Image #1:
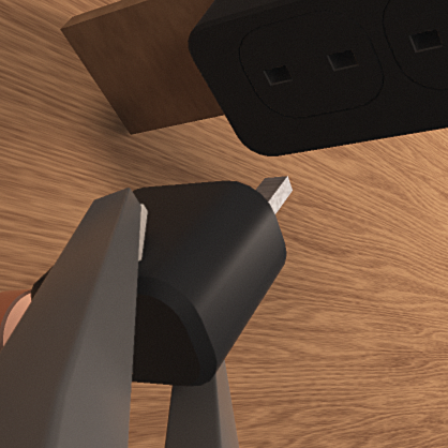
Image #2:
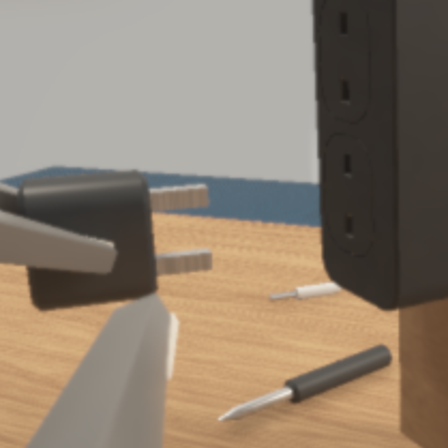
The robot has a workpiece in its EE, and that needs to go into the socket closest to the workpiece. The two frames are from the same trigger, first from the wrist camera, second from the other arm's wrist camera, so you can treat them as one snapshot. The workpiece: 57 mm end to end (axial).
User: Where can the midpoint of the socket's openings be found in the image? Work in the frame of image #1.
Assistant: x=309, y=68

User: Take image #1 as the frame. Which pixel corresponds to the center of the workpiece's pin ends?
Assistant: x=240, y=186

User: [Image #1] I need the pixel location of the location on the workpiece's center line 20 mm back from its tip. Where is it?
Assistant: x=204, y=229

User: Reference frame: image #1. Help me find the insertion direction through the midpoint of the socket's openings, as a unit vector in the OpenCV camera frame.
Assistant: [0.32, -0.63, 0.71]

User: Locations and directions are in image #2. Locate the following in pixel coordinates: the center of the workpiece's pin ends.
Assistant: x=209, y=227

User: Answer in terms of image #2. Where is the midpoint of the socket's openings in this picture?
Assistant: x=347, y=195

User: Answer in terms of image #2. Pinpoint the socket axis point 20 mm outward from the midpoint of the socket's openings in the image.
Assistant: x=296, y=203

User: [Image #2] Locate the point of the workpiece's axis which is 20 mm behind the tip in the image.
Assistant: x=147, y=233

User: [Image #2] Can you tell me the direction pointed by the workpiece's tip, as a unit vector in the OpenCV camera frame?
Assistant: [0.96, -0.11, 0.26]

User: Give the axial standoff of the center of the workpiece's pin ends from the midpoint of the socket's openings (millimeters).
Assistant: 52

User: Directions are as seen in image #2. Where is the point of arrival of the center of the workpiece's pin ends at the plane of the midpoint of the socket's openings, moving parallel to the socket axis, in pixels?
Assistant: x=347, y=205

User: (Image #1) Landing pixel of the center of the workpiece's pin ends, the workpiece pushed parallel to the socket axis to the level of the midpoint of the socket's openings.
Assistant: x=298, y=70

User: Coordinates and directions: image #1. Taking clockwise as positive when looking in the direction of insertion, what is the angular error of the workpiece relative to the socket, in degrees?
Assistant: 4°

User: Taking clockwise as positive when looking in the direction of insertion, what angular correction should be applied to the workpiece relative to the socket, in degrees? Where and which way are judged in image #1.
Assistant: -4°

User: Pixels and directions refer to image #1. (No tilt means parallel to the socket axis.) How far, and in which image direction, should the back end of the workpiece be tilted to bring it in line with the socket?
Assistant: 9° to the right

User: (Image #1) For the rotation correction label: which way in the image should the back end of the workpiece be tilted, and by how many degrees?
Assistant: Right, 9°

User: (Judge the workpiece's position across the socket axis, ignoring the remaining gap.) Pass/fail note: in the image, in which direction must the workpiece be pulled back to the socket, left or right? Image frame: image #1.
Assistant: Right

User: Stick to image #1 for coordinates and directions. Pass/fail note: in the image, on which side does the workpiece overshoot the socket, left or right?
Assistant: Left

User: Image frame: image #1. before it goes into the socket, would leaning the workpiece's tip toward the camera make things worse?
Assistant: no

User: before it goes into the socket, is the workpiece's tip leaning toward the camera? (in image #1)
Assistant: no

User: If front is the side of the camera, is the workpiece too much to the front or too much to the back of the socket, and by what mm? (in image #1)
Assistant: Too much to the back, 3 mm.

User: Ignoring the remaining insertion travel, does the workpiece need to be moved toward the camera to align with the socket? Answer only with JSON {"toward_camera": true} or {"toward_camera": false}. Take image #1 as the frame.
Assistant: {"toward_camera": true}

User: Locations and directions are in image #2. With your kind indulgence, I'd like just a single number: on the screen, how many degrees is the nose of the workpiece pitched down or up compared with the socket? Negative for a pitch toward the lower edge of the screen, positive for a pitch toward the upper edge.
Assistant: -3°
